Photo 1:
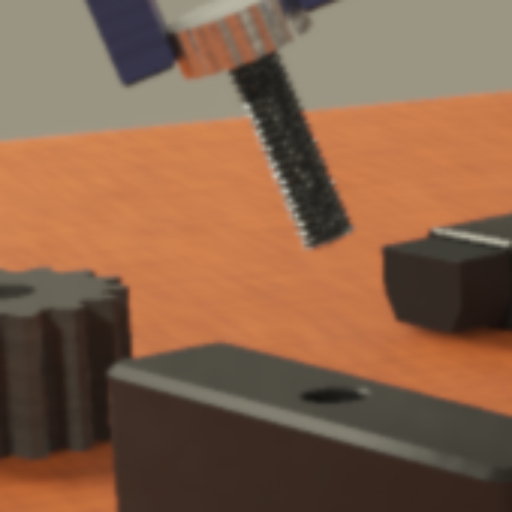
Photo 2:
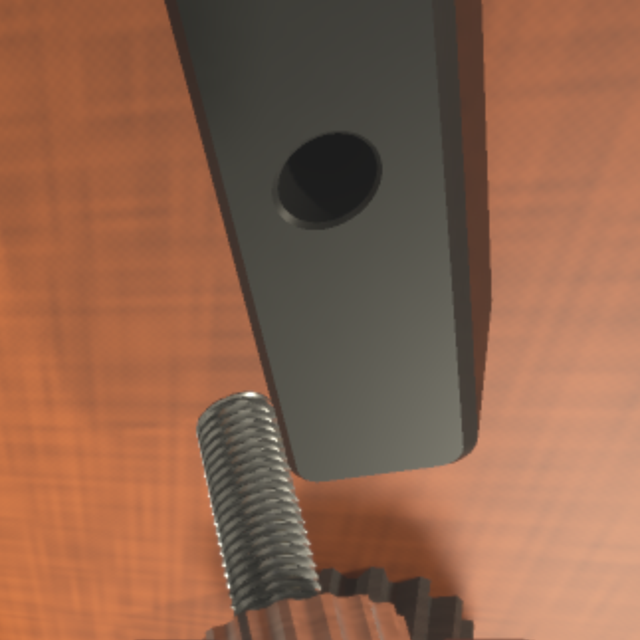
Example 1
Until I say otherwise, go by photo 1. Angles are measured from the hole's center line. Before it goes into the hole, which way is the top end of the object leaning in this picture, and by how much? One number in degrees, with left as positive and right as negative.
20°
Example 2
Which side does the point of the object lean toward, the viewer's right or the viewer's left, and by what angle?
The viewer's right, 20°
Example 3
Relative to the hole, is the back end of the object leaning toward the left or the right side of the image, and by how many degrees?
Toward the left side, 20 degrees
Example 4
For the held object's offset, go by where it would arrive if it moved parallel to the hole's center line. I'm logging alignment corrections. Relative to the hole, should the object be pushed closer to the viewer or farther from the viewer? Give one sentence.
It should be pushed closer to the viewer.
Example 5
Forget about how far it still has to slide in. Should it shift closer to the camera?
Yes
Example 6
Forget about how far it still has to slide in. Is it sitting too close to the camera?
No
